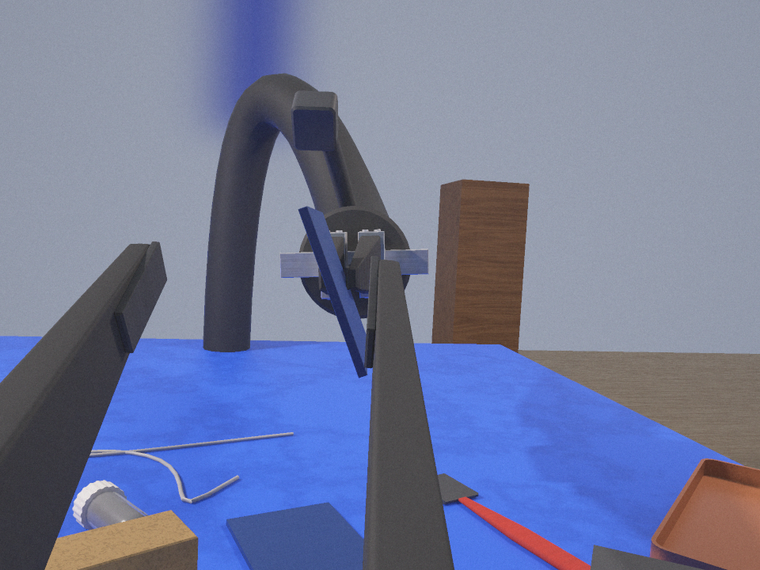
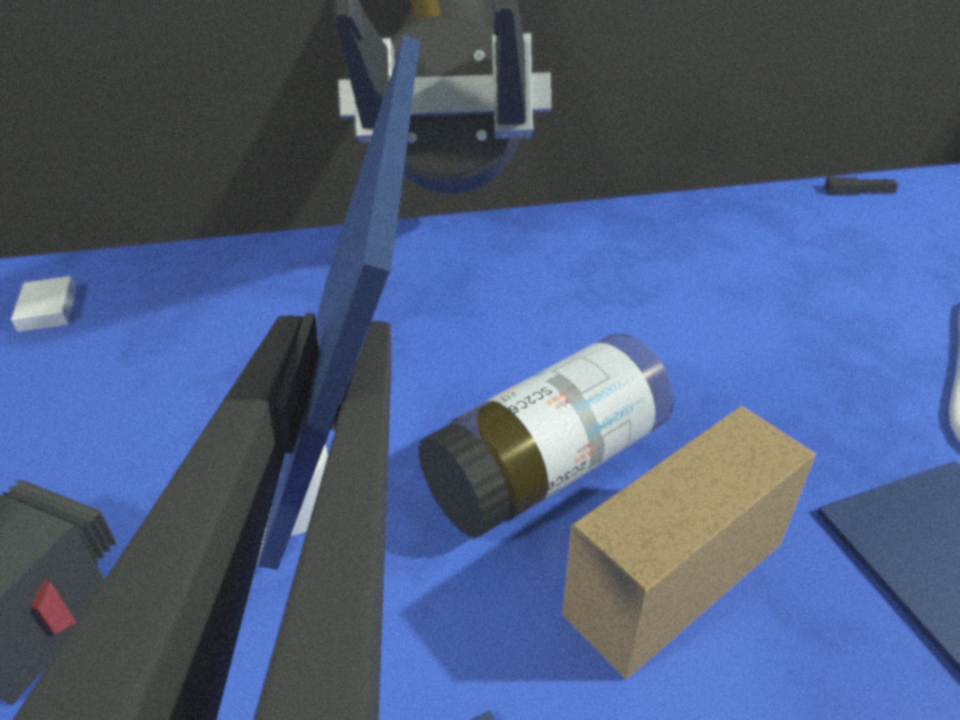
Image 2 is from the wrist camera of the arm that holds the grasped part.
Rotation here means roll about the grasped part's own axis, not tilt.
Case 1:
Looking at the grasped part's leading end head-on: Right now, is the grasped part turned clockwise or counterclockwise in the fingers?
Counterclockwise
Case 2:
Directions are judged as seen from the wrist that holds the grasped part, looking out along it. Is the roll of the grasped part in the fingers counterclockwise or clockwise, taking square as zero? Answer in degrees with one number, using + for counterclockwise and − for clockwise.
-17.7
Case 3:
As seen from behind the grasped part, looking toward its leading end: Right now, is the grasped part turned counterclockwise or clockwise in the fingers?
Clockwise
